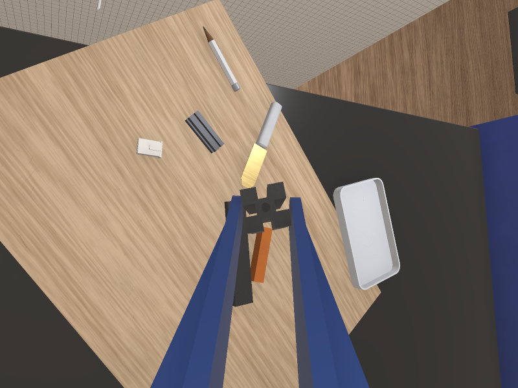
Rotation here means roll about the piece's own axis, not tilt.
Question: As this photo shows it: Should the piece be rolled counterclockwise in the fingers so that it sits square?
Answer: No
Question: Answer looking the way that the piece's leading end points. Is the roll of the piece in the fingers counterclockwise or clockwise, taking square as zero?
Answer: Counterclockwise
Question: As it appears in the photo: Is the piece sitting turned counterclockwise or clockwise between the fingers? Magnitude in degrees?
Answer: Counterclockwise, 13 deg
